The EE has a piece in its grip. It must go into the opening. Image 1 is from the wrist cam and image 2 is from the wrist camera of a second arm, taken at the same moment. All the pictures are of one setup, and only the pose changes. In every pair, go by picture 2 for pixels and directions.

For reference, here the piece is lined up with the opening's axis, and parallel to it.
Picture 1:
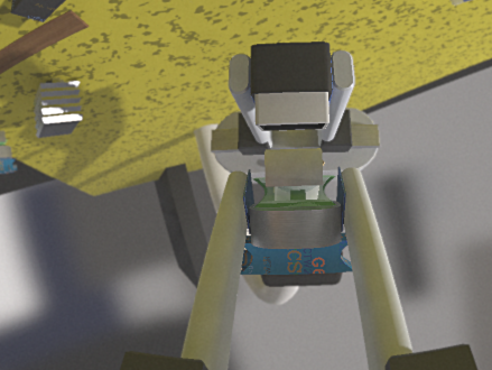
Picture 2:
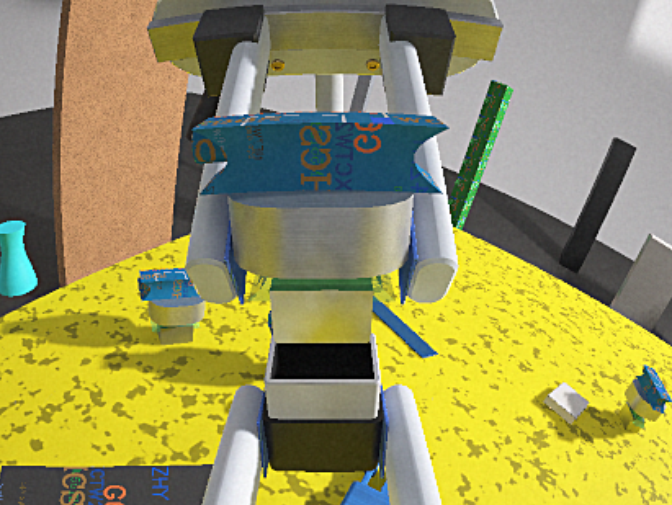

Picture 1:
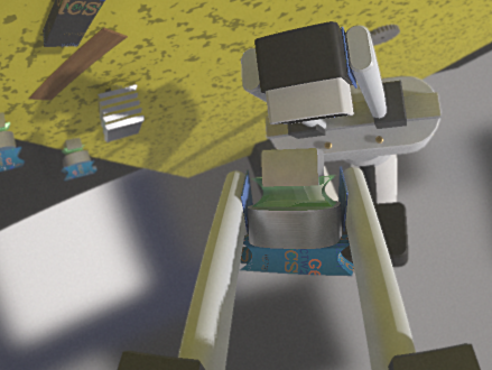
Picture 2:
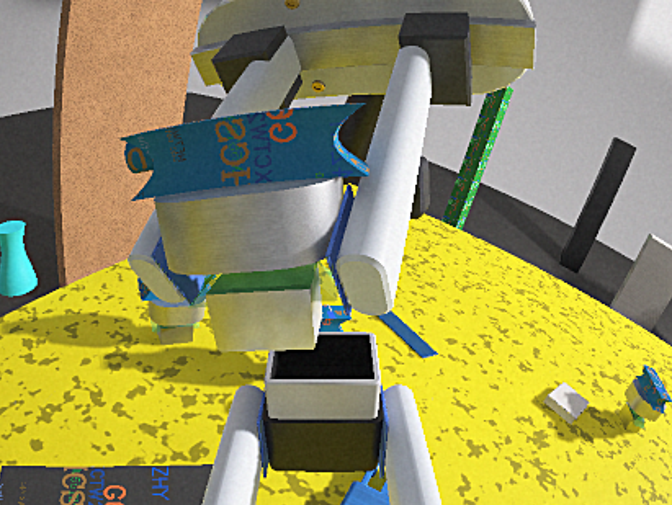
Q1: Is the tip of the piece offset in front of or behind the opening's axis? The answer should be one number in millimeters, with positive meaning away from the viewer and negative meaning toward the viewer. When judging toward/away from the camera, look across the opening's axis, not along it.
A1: -4.7
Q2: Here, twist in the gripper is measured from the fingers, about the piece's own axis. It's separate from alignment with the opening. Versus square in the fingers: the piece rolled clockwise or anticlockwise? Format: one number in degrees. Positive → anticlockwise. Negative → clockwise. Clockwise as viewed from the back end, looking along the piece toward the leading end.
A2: 13
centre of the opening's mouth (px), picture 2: (322, 355)
